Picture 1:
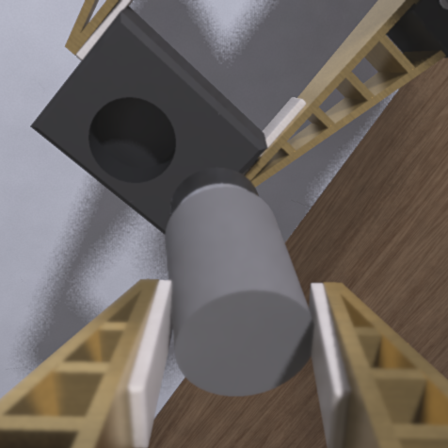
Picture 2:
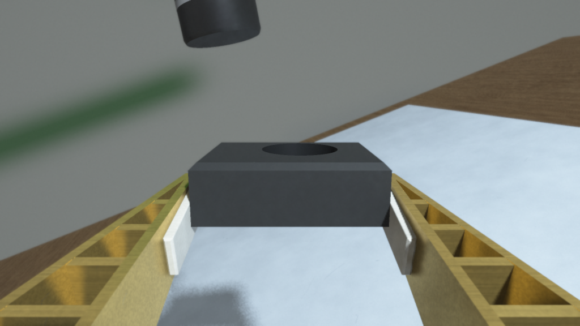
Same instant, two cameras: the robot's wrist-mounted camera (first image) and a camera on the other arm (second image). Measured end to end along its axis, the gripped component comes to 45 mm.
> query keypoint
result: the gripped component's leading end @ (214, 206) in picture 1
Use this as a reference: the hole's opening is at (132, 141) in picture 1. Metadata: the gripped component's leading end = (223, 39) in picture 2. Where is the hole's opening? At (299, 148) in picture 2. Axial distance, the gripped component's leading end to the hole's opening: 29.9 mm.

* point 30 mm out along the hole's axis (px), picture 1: (115, 180)
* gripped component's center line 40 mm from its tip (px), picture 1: (241, 325)
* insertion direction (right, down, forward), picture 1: [-0.02, -0.47, 0.88]
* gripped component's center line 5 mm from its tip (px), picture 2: (219, 19)
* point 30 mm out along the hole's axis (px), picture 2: (300, 43)
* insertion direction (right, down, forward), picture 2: [0.00, 0.98, 0.20]
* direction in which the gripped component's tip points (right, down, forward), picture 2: [0.19, 0.97, 0.17]
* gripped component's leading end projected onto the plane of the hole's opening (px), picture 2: (227, 154)
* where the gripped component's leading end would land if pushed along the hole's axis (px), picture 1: (215, 163)
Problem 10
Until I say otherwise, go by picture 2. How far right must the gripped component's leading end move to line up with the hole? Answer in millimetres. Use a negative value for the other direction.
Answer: 20
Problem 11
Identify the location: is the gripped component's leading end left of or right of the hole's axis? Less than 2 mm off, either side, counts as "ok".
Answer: left
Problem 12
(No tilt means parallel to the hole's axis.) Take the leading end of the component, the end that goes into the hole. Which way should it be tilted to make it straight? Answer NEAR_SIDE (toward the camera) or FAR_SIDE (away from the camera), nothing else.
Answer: FAR_SIDE
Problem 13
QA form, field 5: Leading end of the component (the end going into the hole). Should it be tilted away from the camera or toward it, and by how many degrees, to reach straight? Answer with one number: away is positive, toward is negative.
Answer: 2.4°
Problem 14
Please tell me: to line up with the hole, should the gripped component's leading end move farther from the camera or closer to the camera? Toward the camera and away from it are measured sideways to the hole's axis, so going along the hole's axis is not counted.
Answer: farther
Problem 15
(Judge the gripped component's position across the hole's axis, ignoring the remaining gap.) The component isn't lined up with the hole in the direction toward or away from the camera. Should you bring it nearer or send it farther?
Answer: Farther
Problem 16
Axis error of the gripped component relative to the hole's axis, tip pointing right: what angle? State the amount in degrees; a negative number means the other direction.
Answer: 10.6
